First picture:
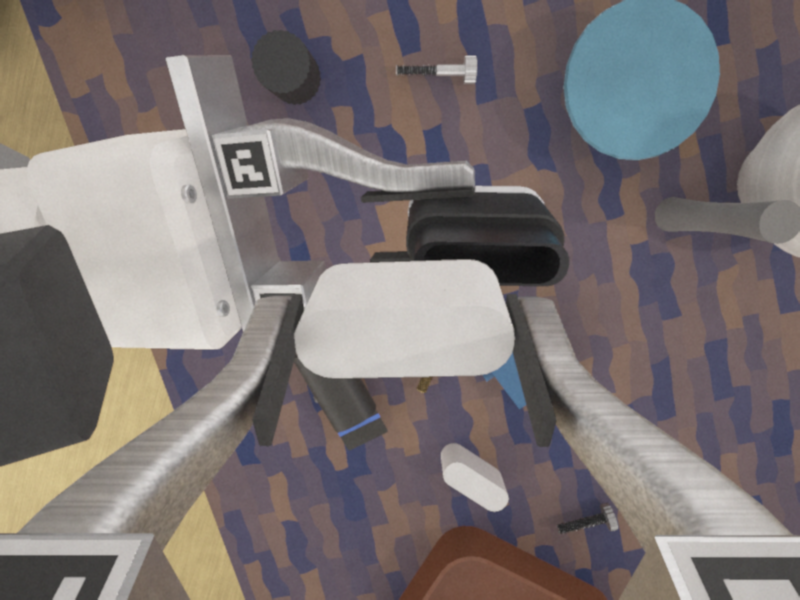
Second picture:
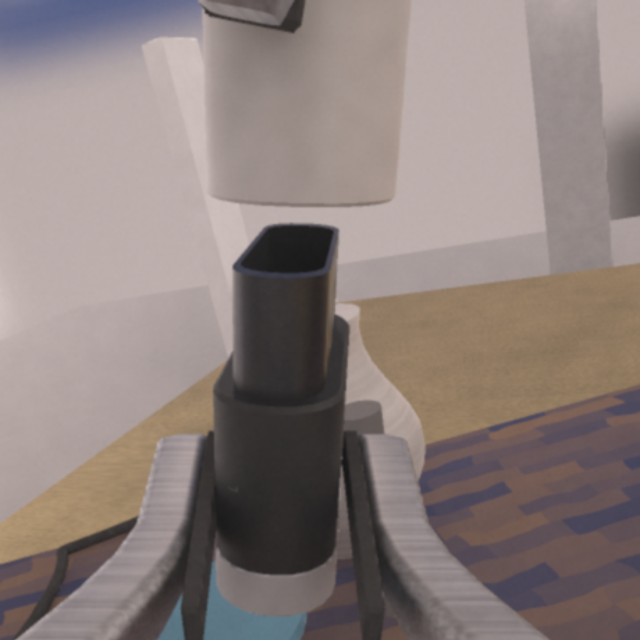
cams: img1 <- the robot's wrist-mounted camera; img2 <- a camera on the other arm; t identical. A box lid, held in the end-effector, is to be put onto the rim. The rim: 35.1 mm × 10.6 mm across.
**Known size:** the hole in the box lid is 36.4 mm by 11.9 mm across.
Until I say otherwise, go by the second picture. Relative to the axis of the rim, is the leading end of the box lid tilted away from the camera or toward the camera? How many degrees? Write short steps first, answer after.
If it were straight, the box lid would be seen about 85° from end-on
It's seen about 85° from end-on
Its back end leans 85 - 85 = 0°
=> 0°

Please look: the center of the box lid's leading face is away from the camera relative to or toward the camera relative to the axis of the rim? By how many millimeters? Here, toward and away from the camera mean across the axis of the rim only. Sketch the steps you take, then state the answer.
The second picture: leading end at (305, 180), rim at (292, 245)
The first picture: leading end at (406, 292), rim at (491, 264)
Let g be the gap along the axis, d the offset away from the second picture's camera, and s the offset to the right in the second picture
s ≈ 1.2 mm
In the second picture it looks 5.8 mm out along the axis: 0.98 g + 0.18 d = 5.8
In the first picture it looks -18.7 mm across the axis (right is positive): 0.96 d - 0.26 s = -18.7
Solving: g = 9.4 mm, d = -19.2 mm
=> Toward, 19.2 mm

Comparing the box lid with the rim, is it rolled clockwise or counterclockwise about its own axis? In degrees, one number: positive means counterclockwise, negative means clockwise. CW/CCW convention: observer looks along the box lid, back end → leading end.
3

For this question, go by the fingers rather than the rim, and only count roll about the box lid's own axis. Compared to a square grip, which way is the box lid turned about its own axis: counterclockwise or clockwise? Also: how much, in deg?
Counterclockwise, 3°

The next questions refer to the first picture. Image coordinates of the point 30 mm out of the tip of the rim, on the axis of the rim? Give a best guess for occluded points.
(511, 331)

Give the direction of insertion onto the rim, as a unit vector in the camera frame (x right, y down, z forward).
[0.04, -0.45, 0.89]

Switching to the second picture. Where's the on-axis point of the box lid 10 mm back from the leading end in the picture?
(309, 58)

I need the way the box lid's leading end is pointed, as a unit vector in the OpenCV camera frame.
[-0.02, 0.91, 0.41]

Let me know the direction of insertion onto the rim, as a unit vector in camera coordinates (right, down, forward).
[-0.02, 0.91, 0.42]

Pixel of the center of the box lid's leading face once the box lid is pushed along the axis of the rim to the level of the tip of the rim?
(302, 281)

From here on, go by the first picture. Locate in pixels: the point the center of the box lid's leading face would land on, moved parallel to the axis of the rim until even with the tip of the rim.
(408, 274)
